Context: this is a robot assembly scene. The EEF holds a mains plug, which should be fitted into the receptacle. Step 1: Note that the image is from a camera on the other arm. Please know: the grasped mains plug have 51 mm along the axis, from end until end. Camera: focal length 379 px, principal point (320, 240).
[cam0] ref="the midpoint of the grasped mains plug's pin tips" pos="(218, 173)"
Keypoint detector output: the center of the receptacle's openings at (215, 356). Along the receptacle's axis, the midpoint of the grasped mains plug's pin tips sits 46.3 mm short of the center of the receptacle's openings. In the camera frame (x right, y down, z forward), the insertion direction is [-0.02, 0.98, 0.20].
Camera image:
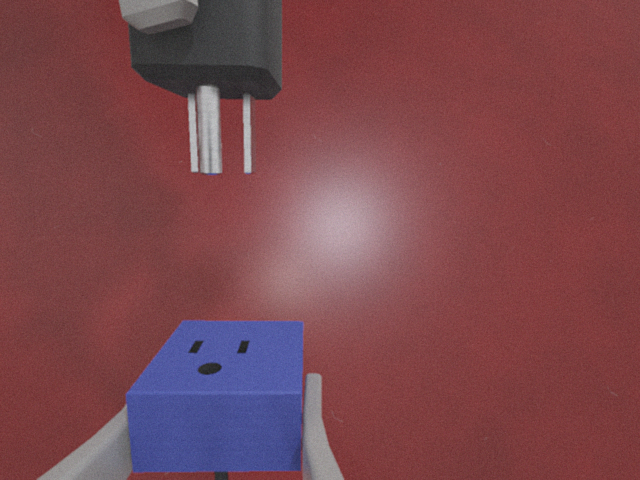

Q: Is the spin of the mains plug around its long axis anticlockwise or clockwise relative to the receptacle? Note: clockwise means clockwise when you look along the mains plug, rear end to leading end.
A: Clockwise
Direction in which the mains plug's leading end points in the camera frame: [-0.02, 0.98, 0.20]
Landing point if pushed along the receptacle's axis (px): (224, 356)
